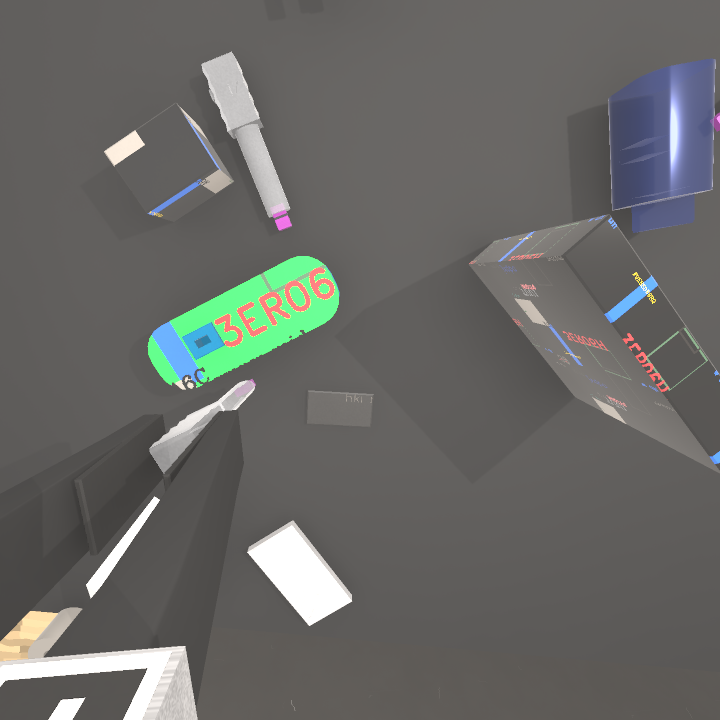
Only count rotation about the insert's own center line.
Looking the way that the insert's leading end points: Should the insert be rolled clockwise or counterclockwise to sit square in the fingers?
clockwise
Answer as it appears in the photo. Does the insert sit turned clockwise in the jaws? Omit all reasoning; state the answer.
no
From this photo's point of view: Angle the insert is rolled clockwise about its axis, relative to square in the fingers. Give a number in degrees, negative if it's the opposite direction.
-24
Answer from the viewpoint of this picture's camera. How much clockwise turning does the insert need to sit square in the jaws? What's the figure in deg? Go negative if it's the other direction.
24
